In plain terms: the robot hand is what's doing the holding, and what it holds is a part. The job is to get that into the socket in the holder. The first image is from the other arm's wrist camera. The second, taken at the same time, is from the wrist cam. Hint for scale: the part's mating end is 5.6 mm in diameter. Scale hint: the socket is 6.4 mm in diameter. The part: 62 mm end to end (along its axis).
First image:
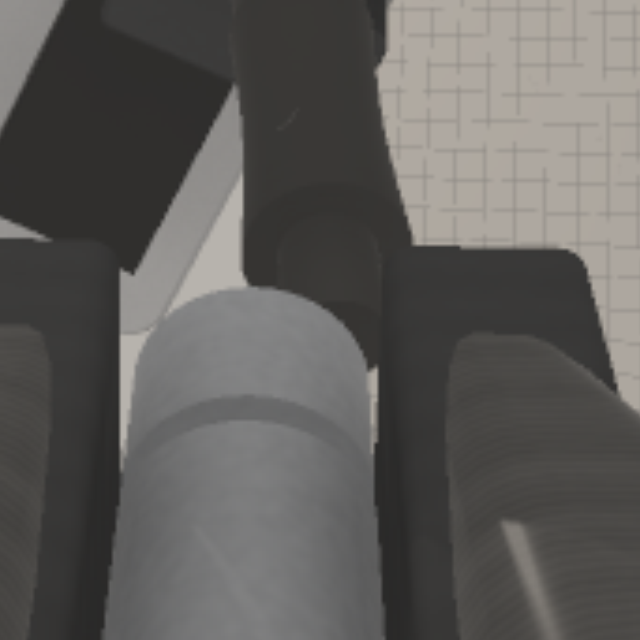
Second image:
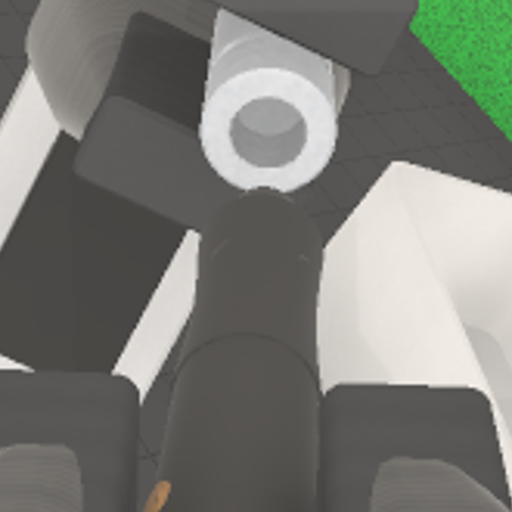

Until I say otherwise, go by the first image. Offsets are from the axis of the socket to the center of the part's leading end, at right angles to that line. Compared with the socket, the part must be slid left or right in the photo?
Left

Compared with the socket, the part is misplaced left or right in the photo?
Right

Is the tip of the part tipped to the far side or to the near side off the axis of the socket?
Far side

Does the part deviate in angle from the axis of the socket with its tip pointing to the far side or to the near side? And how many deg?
Far side, 3 degrees

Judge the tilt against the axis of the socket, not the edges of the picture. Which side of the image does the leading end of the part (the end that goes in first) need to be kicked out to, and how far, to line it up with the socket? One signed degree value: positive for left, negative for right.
3°

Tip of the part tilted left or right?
Right

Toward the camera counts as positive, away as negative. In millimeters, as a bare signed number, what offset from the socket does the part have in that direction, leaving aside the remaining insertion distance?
-2

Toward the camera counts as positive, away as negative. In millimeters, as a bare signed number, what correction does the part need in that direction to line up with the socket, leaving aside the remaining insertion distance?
2
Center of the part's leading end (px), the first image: (338, 341)
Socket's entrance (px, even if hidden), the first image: (251, 381)
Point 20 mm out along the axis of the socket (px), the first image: (257, 152)
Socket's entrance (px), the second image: (268, 133)
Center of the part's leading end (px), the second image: (264, 218)
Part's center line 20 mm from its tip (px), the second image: (252, 334)
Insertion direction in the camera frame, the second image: [0.01, -0.24, 0.97]
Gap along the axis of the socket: 6 mm
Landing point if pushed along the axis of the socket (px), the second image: (265, 187)
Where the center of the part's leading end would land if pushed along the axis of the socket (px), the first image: (341, 416)
